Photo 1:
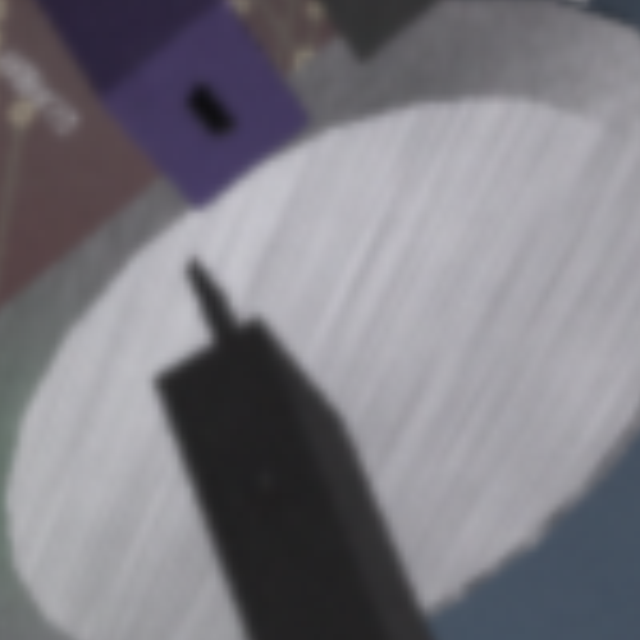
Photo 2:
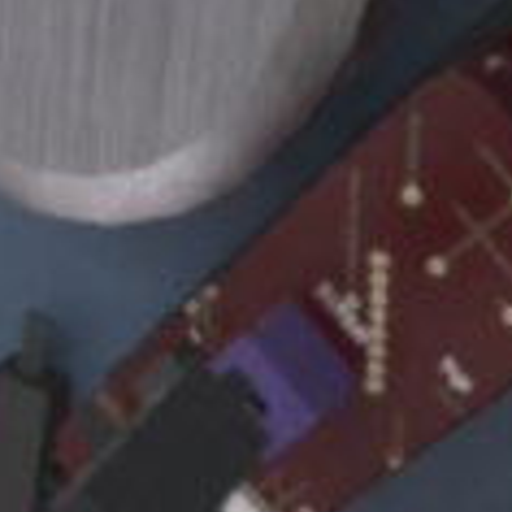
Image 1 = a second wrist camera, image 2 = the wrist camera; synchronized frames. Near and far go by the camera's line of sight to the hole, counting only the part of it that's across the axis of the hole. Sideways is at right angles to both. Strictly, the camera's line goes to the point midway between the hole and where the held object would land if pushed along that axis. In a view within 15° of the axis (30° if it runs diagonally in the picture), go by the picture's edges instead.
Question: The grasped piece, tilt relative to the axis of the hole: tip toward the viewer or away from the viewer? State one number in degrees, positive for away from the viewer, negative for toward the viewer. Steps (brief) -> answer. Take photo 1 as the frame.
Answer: Tip at [204, 280]
20 mm back along its center line: [293, 508]
If it were straight, that would be at [345, 500]
The difference has a component of 18.3 px toward the viewer
At about 9.63 px/mm, that's 18.3 / 9.63 = 1.9 mm
Its tail end leans asin(1.9 / 20) = 5° that way, so its tip points away from the viewer
Final answer: 5
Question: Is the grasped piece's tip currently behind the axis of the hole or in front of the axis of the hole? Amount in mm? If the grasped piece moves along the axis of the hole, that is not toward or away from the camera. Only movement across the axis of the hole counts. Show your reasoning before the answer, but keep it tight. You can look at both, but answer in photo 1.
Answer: Photo 1: tip at [204, 280], hole at [210, 112]
Photo 2: tip at [242, 378], hole at [254, 399]
Let g be the gap along the axis, d the offset away from photo 1's camera, and s the offset to the right in photo 1
s ≈ -6.2 mm
In photo 1 it looks 7.9 mm out along the axis: 0.72 g + 0.69 d + 0.02 s = 7.9
In photo 2 it looks -2.6 mm across the axis (down is positive): -0.99 d - 0.1 s = -2.6
Solving: g = 8.0 mm, d = 3.3 mm
Final answer: 3.3 mm behind
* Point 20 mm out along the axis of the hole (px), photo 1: [351, 325]
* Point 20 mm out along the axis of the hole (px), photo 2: [168, 469]
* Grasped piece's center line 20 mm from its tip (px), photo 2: [181, 453]
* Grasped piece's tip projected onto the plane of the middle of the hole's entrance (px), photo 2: [275, 351]
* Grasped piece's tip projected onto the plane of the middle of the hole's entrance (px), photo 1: [151, 197]
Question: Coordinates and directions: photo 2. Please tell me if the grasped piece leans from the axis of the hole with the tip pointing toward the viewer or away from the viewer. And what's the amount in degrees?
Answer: 8° away
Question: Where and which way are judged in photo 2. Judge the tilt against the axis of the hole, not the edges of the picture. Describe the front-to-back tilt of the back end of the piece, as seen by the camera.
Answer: Leaning toward the camera
